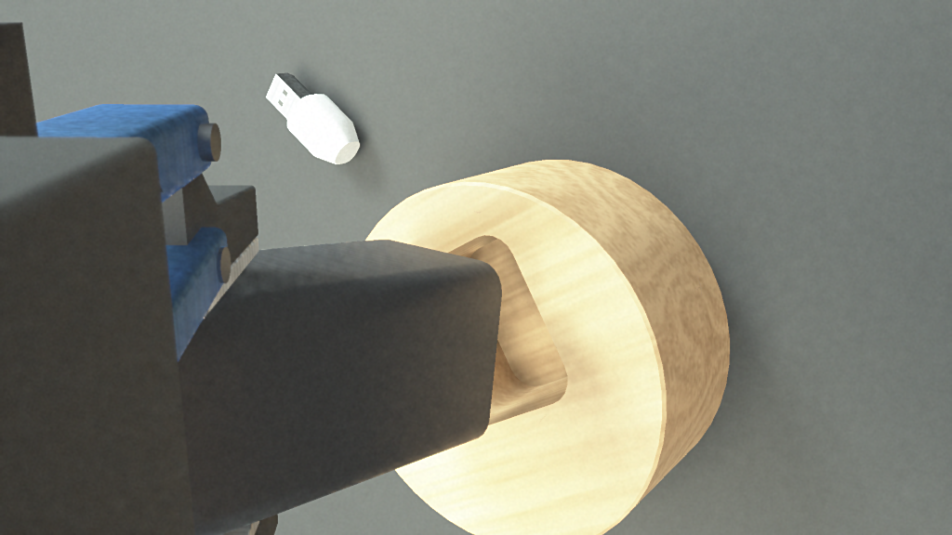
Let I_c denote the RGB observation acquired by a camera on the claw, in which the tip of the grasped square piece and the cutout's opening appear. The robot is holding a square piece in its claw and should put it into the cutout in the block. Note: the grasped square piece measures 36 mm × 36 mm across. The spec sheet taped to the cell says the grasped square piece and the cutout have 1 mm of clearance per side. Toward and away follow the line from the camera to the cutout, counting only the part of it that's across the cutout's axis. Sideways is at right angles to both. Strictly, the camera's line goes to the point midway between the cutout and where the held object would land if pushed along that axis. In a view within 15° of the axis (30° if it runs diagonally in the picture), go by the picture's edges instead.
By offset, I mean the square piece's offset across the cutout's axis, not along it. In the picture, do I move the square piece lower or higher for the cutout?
Move it lower in the picture.
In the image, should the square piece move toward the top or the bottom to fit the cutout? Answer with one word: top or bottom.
bottom
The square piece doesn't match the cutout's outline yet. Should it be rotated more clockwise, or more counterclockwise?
It should be rotated more counterclockwise.
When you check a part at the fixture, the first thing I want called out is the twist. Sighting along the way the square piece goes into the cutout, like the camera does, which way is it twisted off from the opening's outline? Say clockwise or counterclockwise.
clockwise
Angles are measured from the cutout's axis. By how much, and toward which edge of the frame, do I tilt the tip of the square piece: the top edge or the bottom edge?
8.7° toward the top edge
